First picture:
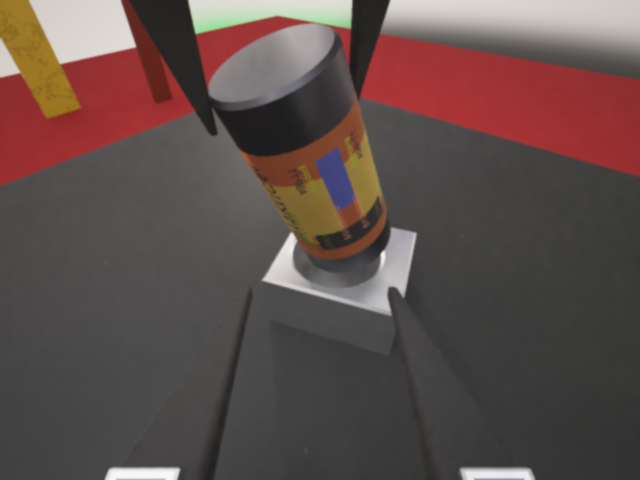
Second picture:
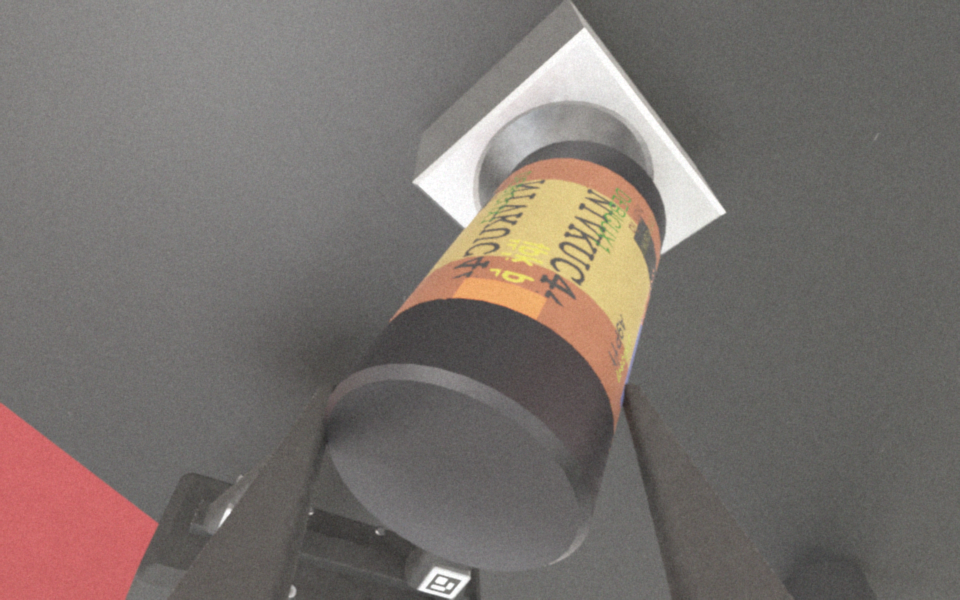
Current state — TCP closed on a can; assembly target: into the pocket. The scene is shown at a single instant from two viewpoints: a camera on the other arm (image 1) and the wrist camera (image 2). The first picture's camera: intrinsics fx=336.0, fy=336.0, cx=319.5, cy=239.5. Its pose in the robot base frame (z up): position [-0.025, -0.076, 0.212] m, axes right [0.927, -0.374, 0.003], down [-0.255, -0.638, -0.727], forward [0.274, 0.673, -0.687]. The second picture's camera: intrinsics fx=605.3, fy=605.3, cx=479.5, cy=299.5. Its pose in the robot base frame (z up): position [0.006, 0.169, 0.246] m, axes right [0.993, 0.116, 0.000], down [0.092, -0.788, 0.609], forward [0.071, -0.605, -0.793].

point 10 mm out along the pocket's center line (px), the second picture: [565, 203]
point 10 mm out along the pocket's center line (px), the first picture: [337, 240]
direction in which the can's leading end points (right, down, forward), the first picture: [0.32, 0.58, 0.75]
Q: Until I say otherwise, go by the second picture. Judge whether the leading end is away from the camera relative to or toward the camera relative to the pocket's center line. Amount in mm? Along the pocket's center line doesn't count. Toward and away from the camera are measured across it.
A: away, 5 mm
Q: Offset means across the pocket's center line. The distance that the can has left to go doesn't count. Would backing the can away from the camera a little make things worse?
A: Yes
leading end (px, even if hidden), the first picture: [347, 236]
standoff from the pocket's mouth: 15 mm
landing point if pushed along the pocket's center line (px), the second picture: [575, 199]
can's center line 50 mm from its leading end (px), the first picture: [323, 182]
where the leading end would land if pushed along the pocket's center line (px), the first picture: [345, 252]
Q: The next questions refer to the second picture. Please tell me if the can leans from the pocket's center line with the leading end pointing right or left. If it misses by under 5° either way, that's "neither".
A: right
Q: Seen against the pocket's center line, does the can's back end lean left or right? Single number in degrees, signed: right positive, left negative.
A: -19
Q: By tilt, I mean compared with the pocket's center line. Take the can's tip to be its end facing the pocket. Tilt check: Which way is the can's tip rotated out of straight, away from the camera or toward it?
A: The tip is rotated 8° away from the camera.
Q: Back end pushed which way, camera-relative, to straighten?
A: Away from the camera.
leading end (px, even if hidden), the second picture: [580, 219]
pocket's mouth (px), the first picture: [336, 251]
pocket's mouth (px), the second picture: [562, 190]
